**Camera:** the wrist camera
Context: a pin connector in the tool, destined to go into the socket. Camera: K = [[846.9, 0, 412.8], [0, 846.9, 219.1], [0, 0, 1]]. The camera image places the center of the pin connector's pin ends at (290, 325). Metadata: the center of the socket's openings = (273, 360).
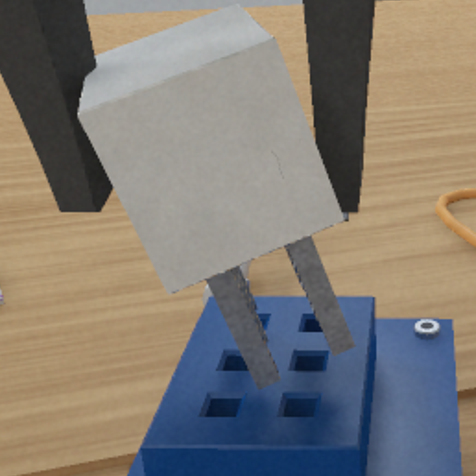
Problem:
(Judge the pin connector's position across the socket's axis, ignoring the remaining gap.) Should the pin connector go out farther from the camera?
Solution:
Yes

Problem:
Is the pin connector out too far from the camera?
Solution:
No

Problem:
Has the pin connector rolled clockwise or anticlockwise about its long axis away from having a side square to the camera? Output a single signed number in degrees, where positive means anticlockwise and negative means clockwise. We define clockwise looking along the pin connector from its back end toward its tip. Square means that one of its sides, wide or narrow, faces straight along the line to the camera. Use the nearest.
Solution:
-1

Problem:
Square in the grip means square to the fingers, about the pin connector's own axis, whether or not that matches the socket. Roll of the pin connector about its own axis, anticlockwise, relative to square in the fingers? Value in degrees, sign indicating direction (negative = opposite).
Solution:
+19

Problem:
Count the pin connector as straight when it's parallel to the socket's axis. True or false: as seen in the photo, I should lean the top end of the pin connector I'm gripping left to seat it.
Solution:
False

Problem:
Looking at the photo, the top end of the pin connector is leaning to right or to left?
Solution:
left

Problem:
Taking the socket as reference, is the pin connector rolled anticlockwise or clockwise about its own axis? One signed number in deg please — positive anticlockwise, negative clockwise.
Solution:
+19

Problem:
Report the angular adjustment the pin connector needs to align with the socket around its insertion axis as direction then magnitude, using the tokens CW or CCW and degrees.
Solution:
CW 19
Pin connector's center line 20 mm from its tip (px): (245, 221)
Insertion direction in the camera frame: [0.00, 0.91, 0.42]
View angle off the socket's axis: 56°
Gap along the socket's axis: 8 mm
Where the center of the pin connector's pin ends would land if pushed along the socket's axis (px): (293, 366)
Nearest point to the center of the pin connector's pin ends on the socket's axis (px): (270, 320)
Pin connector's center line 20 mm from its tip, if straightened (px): (283, 214)
